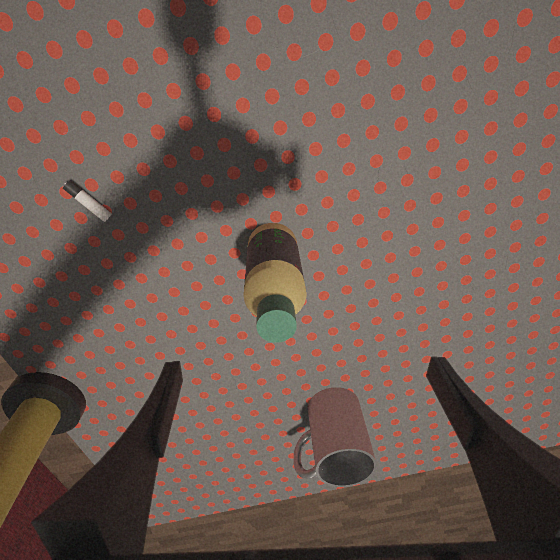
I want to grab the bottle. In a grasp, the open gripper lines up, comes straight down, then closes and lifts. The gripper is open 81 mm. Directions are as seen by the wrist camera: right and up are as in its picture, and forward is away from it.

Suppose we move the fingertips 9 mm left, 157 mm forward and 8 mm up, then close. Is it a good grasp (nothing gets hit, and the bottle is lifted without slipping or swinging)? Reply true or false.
true

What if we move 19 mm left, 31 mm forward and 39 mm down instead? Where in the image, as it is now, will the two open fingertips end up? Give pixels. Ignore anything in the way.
(154, 448) and (352, 442)

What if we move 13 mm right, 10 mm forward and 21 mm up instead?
(226, 304) and (453, 301)
